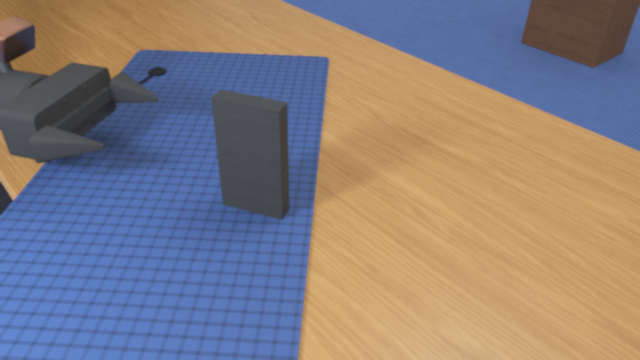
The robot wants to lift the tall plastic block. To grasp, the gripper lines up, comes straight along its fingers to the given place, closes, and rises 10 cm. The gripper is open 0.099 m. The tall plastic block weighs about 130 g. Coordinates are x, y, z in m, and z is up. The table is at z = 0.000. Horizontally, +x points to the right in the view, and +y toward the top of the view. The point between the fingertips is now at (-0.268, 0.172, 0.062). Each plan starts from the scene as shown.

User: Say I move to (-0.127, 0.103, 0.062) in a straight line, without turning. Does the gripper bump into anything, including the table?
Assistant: No

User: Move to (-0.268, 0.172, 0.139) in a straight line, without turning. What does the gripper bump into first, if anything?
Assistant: Nothing

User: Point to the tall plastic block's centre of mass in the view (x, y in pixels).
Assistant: (252, 157)

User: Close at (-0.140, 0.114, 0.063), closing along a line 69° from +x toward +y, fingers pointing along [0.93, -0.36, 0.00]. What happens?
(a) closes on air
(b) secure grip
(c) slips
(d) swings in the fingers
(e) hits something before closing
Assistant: b

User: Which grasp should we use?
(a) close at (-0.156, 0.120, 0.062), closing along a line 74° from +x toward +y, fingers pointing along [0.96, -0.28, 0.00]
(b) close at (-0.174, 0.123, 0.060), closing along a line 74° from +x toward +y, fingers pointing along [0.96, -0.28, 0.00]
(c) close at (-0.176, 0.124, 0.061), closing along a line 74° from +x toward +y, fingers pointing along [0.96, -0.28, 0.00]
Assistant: (a)

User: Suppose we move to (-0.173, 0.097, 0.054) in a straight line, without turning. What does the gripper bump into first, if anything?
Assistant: Nothing

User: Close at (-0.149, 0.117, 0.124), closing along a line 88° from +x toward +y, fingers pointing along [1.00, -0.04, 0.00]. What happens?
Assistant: It slips out of the fingers as they lift.

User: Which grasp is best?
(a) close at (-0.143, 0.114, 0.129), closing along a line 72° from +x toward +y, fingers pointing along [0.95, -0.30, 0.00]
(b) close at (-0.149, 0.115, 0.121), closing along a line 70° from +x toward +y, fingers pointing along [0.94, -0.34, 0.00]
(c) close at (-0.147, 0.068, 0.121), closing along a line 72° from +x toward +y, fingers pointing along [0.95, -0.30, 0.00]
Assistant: (b)
